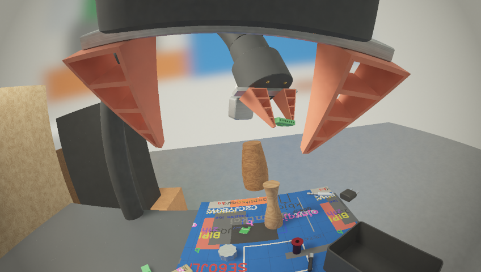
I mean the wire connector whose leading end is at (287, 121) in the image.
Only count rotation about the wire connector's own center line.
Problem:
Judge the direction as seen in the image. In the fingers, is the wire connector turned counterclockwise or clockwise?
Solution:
Clockwise

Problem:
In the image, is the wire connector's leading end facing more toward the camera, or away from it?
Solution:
Toward

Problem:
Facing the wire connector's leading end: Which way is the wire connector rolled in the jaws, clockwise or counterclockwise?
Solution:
Clockwise

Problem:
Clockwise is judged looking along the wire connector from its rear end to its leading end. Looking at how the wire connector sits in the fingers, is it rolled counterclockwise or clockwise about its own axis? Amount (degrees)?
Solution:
13° counterclockwise
